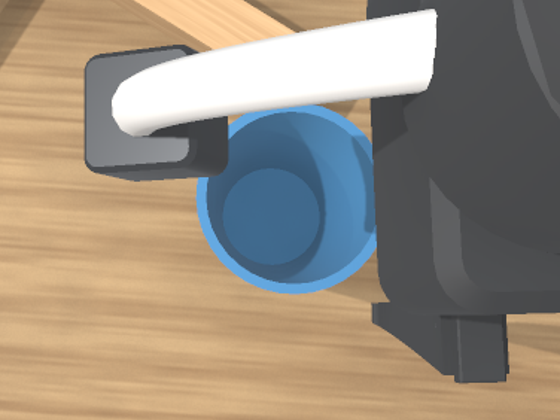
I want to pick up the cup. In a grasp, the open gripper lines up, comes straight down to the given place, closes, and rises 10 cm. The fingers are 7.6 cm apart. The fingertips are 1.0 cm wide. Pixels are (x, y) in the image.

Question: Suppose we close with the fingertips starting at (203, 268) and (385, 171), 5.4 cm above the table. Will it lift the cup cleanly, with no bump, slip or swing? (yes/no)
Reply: yes
